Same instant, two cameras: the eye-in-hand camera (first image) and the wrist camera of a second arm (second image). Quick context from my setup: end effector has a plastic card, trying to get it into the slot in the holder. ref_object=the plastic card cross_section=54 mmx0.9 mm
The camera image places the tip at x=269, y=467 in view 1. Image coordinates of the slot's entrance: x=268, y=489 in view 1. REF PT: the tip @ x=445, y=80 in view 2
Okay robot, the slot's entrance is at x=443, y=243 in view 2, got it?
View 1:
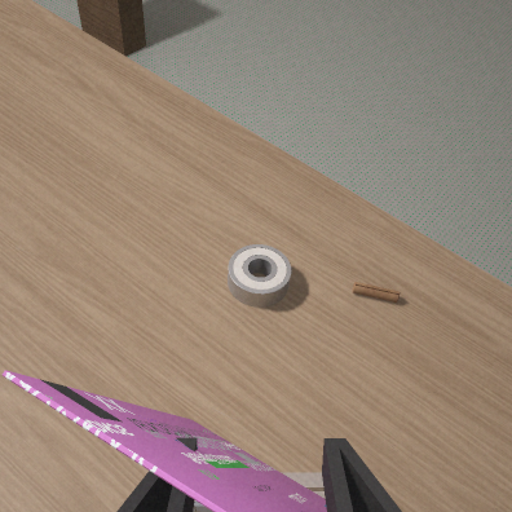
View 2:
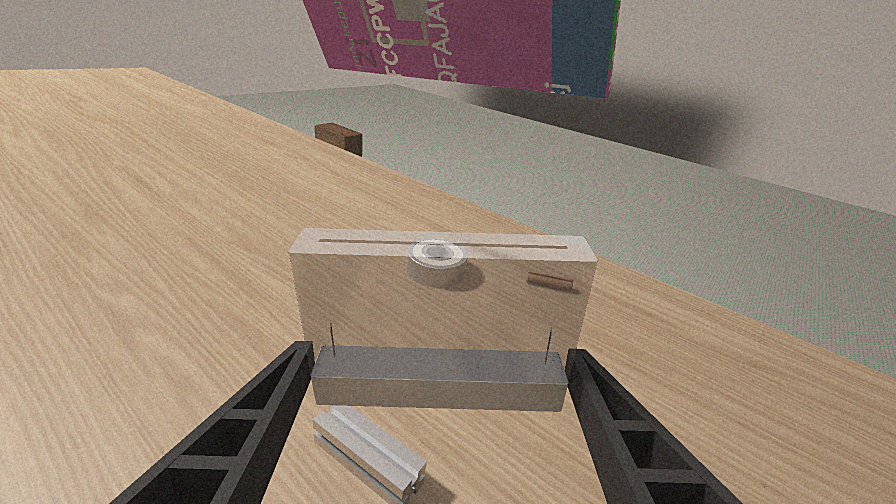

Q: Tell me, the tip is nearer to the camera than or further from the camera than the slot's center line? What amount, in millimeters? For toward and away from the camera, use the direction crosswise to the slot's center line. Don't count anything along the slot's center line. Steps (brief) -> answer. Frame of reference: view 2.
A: View 2: tip at x=445, y=80, slot at x=443, y=243
View 1: tip at x=269, y=467, slot at x=268, y=489
Let g be the gap along the axis, d the offset away from view 2's camera, and s the offset to the right in view 2
s ≈ -0.4 mm
In view 2 it looks 27.9 mm out along the axis: 0.88 g + 0.48 d = 27.9
In view 1 it looks 5.8 mm out along the axis: 0.29 g + 0.96 d + 0.05 s = 5.8
Solving: g = 34.0 mm, d = -4.2 mm
Answer: 4.2 mm nearer

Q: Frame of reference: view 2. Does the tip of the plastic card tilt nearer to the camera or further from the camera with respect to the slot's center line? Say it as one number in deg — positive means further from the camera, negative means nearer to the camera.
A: 19

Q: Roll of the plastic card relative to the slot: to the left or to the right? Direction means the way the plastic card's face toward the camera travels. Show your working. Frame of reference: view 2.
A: Across its tip, its midline runs from x=335, y=68 to x=598, y=97
Matched to the slot, that would run from x=303, y=105 to x=600, y=52
So it's rolled about 31° to the left
Answer: left

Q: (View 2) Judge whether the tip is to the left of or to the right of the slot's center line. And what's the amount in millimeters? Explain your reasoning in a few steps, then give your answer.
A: Tip at x=445, y=80, slot at x=443, y=243
Gap along the axis ≈ 34.1 mm
Pushed straight in, it lands at x=441, y=253
Its miss has a component of 2.0 px to the left
Scale that way ≈ 4.66 px/mm
Offset = 2.0 / 4.66 = 0.4 mm
Answer: 0.4 mm left

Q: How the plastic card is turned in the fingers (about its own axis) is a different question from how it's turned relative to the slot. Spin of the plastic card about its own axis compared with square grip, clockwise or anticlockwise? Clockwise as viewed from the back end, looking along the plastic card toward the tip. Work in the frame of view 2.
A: clockwise

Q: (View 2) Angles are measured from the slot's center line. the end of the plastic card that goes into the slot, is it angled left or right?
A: right
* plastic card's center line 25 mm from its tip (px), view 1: x=250, y=467
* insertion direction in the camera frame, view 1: [-0.01, 0.56, 0.83]
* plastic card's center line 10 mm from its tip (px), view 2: x=434, y=18
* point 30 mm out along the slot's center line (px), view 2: x=447, y=101
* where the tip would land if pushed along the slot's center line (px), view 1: x=267, y=501

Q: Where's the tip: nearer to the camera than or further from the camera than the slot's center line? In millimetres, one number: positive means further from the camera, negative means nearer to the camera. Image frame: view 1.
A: -4.3

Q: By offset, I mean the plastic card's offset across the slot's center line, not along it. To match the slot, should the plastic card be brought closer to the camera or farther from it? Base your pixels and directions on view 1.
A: Farther
